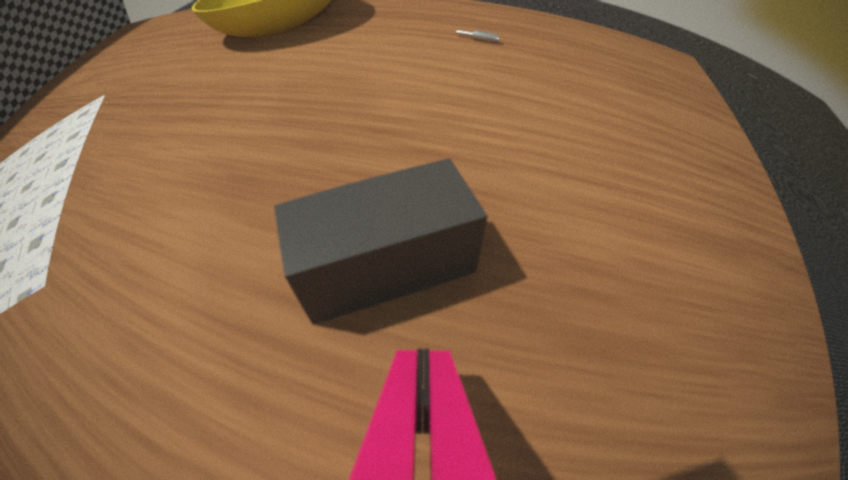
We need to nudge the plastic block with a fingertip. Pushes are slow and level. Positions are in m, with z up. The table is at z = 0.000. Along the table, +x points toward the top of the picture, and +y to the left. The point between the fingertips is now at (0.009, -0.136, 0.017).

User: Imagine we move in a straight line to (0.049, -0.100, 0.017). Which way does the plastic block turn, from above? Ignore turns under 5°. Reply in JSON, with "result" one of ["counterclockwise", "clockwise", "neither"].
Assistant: {"result": "clockwise"}

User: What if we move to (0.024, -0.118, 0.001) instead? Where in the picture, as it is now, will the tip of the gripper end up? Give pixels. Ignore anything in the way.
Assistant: (378, 338)

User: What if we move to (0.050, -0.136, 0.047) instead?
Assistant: (423, 216)

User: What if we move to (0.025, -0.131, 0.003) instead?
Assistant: (408, 335)

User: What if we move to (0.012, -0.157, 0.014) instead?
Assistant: (481, 355)
